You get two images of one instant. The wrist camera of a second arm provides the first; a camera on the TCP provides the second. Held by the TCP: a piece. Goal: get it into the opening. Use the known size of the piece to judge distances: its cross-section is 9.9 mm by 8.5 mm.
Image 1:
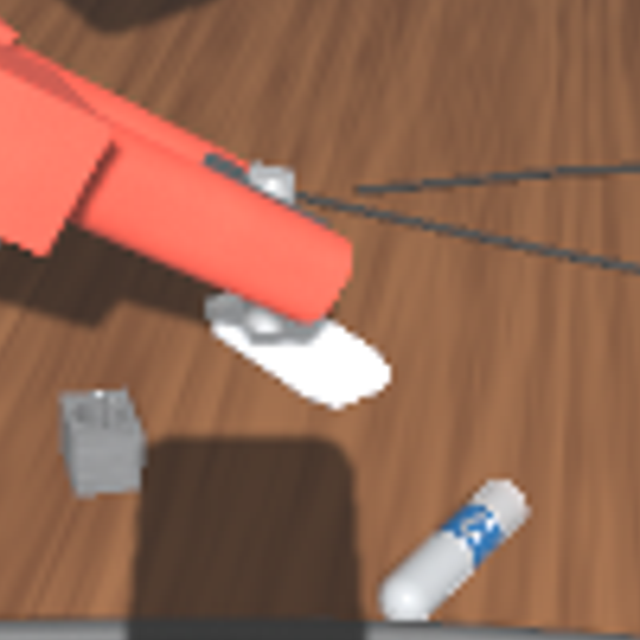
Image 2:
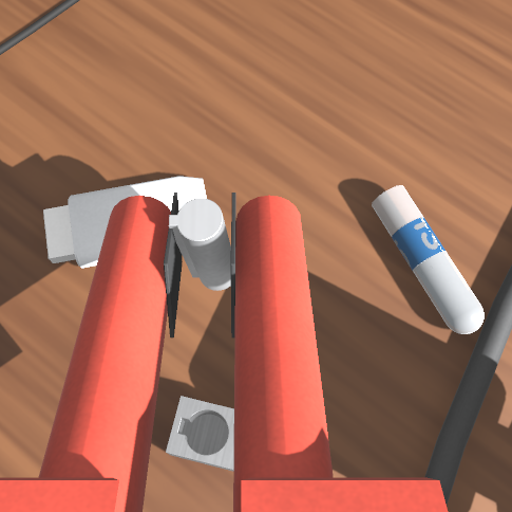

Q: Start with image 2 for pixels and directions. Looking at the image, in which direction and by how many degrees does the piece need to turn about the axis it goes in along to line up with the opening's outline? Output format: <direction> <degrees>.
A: clockwise 14
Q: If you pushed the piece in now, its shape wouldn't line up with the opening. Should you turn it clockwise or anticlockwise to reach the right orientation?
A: Turn it clockwise.
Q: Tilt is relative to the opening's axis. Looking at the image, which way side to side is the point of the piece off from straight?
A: Right
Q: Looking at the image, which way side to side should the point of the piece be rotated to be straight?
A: Left
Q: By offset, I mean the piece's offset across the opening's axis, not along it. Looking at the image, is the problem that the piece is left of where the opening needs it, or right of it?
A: It's right of it.
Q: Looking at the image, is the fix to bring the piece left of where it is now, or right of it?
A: The fix is to bring it left.
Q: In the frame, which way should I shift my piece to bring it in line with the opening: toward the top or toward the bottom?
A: bottom
